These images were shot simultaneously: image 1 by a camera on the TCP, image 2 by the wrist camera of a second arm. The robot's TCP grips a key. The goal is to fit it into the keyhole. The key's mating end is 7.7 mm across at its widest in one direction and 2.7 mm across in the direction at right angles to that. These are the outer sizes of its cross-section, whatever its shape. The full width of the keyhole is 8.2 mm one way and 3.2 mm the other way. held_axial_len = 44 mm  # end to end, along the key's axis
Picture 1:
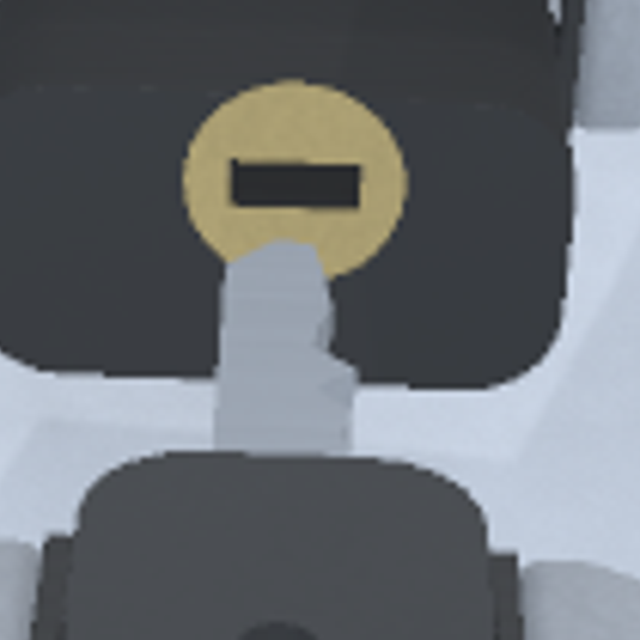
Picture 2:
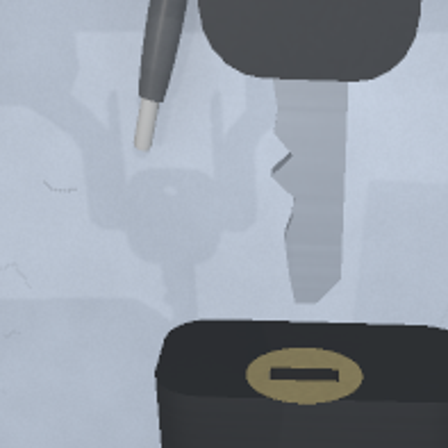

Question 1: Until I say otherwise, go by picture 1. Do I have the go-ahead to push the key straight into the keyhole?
Yes. It's lined up and straight, so slide it straight in.
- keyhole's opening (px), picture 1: (294, 185)
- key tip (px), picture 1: (292, 262)
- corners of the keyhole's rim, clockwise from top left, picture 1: (228, 159), (362, 165), (359, 211), (228, 205)
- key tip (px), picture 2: (305, 298)
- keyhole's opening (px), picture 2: (304, 374)
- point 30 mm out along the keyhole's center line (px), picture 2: (308, 105)
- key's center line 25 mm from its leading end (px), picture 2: (309, 55)
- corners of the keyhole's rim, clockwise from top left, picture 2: (270, 367), (339, 369), (339, 381), (269, 380)
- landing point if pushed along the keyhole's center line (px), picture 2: (304, 374)
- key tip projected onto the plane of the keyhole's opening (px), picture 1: (294, 185)
